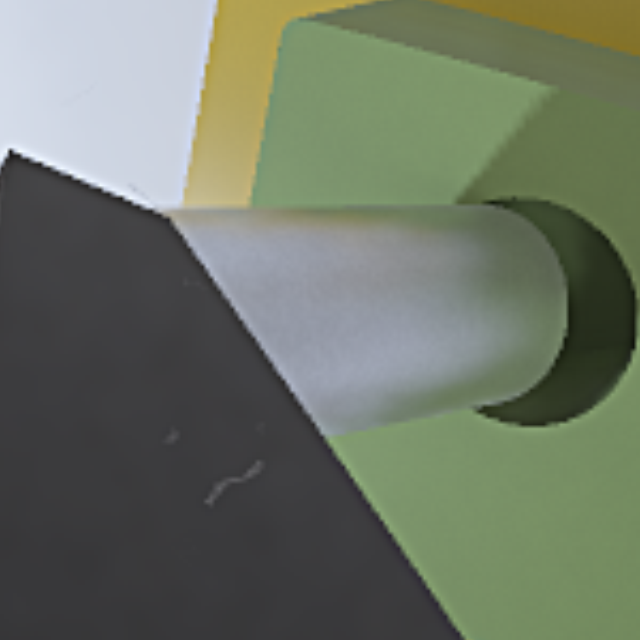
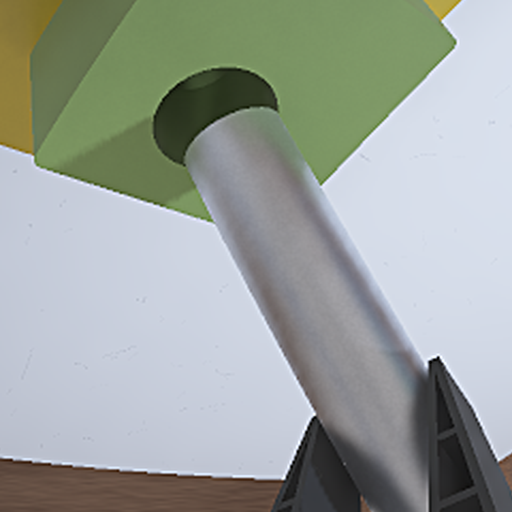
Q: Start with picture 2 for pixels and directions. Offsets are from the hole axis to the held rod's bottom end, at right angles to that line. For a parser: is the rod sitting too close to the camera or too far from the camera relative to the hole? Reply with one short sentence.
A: It is too far from the camera.

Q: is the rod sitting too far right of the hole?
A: yes

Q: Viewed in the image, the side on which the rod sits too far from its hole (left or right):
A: Right

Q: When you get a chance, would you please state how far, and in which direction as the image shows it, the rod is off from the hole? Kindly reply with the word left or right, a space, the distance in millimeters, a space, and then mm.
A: right 2.1 mm

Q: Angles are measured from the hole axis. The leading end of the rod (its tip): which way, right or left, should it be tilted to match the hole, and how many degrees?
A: Right, 7°

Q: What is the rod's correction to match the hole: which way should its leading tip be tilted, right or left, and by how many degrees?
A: Right, 7 degrees

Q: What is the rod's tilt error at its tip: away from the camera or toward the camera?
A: The tip is off by 19° toward the camera.
